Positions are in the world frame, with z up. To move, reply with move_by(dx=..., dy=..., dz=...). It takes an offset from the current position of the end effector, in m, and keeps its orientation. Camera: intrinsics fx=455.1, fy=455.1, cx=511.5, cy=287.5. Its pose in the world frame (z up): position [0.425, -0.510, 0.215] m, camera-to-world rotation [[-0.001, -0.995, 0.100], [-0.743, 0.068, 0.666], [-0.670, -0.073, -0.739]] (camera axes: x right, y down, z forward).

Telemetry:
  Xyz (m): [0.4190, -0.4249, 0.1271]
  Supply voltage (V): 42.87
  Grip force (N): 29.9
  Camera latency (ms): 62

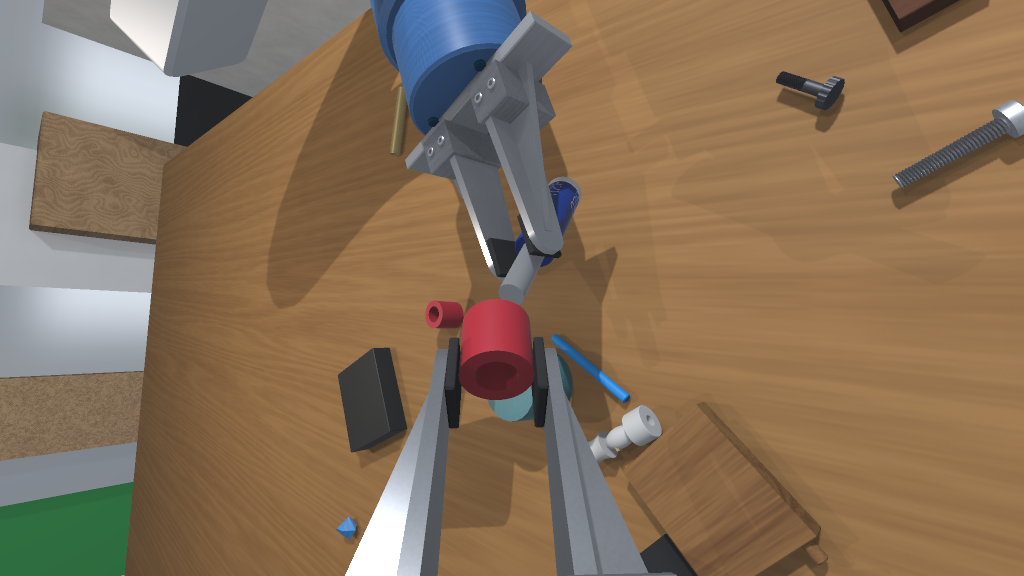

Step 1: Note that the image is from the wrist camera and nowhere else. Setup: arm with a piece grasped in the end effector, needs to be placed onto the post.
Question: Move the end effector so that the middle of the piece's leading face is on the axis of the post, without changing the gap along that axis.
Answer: move_by(dx=-0.0084, dy=0.0111, dz=-0.0049)
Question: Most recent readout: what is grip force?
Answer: 29.9 N
